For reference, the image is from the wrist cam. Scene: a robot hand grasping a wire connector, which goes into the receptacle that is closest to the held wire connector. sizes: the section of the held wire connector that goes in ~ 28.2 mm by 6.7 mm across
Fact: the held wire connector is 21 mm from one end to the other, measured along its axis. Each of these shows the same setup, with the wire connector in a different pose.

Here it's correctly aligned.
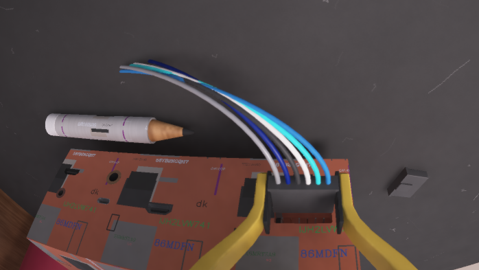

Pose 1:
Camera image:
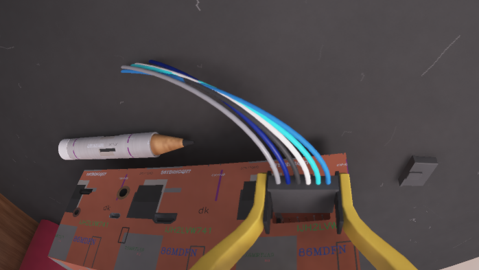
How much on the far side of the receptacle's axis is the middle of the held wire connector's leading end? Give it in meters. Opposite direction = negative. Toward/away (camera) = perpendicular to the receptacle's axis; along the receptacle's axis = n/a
-0.0007

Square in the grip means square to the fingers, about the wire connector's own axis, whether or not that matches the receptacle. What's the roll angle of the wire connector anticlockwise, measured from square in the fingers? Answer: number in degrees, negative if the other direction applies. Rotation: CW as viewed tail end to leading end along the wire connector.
0

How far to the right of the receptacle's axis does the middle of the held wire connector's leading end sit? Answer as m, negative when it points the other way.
0.0022
